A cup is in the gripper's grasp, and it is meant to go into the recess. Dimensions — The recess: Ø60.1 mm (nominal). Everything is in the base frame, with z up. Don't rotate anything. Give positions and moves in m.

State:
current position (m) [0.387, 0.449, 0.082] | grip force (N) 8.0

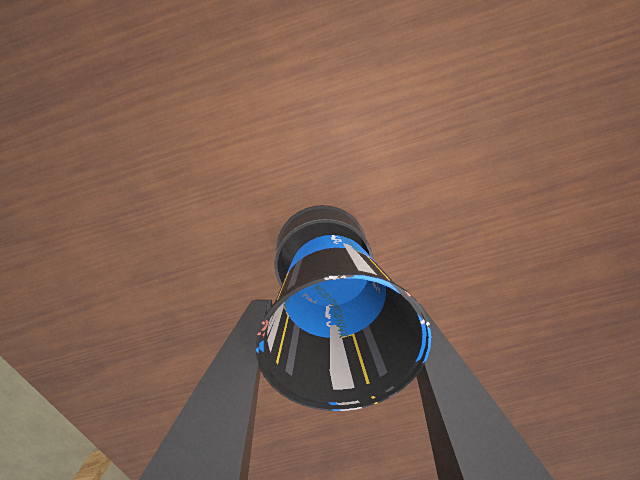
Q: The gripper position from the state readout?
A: [0.387, 0.449, 0.082]

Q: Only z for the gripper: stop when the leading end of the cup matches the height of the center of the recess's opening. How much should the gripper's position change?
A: [0.000, 0.000, -0.001]
